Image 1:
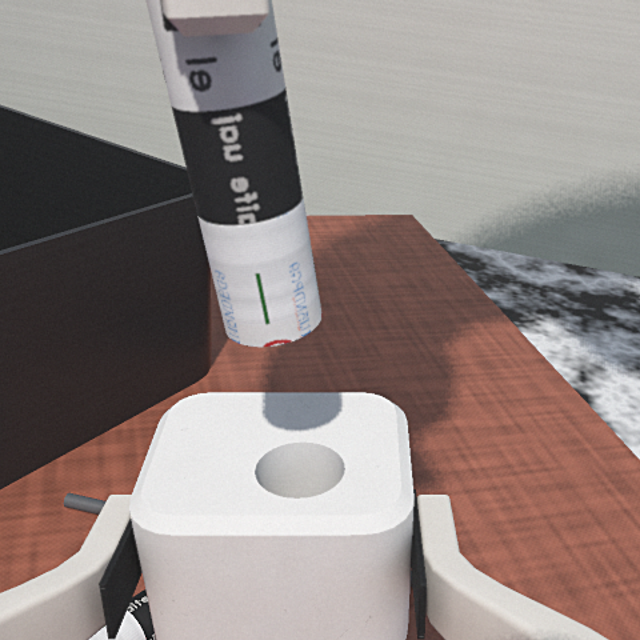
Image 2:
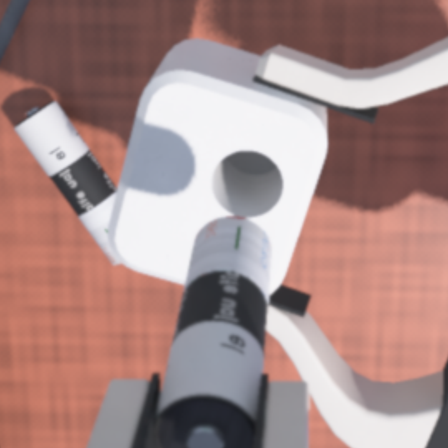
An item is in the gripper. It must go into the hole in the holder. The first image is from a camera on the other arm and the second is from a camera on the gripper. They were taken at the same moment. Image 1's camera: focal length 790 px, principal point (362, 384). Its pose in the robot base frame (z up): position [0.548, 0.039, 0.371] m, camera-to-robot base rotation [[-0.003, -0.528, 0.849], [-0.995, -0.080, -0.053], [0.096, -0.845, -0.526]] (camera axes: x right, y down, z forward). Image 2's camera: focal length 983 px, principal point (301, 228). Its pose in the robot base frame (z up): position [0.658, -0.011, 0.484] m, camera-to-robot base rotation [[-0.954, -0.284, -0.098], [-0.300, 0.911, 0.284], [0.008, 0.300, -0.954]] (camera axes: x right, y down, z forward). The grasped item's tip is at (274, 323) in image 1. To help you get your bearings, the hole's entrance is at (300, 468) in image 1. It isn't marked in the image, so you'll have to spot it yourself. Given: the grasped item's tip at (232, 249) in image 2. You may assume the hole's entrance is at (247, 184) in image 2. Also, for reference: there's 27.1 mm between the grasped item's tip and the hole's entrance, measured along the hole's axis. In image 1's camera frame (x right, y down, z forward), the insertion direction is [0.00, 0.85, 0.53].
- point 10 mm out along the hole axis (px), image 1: (297, 419)
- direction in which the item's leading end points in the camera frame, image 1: [0.11, 0.82, 0.56]
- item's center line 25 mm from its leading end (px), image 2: (221, 330)
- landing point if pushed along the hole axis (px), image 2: (243, 195)
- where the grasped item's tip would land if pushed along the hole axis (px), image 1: (283, 468)

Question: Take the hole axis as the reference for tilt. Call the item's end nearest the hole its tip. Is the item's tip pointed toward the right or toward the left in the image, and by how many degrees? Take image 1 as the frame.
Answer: Toward the right, 7°

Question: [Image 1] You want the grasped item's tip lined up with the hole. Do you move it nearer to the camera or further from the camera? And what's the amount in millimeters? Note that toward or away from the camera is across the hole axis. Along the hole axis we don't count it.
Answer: 0.4 mm nearer

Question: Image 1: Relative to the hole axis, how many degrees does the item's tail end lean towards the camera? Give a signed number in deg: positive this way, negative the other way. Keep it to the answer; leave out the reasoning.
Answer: 1
